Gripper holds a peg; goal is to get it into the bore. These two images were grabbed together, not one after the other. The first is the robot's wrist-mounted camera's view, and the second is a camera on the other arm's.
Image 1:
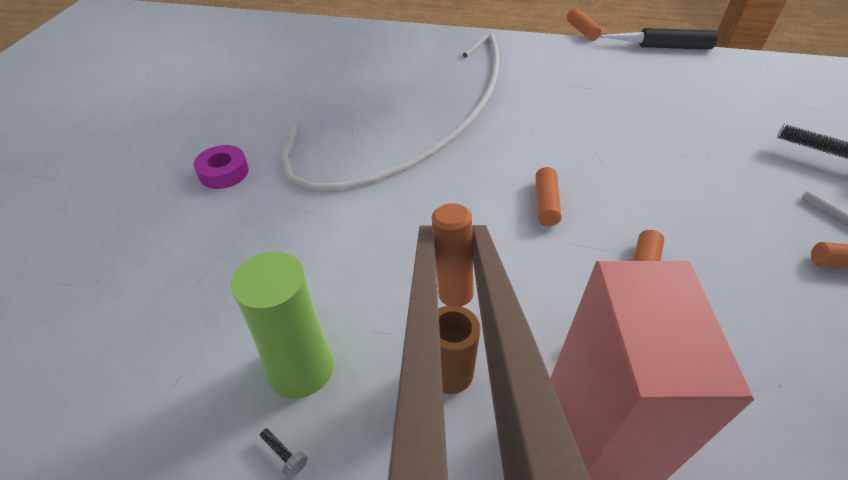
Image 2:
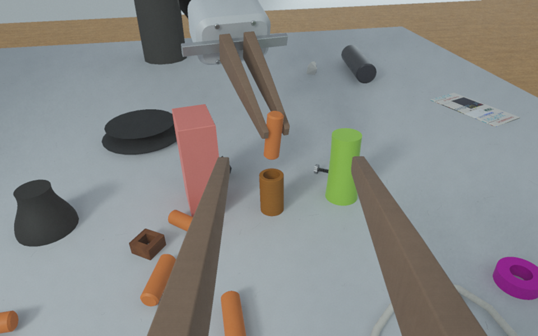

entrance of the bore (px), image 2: (271,174)
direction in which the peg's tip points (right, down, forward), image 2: [-0.08, 0.81, 0.58]
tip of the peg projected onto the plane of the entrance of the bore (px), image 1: (453,324)
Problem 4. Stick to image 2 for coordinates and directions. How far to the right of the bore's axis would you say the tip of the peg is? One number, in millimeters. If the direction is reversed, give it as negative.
0
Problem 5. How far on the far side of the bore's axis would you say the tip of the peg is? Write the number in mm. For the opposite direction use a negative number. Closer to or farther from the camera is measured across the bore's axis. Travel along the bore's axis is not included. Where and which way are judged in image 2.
-1
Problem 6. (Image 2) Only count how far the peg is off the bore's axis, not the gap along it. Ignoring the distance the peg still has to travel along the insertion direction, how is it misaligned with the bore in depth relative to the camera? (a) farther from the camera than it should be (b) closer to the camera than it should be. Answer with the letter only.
b
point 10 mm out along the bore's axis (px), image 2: (271,164)
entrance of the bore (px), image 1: (453,326)
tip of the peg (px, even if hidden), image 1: (456,296)
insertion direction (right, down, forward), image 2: [0.02, 0.85, 0.53]
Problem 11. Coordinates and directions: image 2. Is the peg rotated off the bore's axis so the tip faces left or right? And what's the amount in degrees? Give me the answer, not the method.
left, 6.0°
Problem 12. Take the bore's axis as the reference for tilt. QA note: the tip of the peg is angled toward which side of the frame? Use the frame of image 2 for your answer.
Left
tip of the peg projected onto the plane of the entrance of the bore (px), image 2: (271,175)
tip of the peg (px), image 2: (271,156)
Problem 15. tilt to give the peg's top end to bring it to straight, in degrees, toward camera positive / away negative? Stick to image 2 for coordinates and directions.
-3.9°
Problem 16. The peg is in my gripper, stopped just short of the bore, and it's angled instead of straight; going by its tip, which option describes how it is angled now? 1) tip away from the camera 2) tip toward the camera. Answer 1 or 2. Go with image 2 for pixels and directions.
1
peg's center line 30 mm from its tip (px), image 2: (274,123)
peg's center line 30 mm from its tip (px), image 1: (452,232)
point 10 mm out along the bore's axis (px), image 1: (454,311)
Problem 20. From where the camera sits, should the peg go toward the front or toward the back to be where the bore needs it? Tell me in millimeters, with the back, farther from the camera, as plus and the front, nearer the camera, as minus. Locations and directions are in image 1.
-1 mm
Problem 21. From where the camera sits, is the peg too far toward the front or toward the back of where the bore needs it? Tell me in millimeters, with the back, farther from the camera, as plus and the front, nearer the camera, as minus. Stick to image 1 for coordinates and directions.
+1 mm
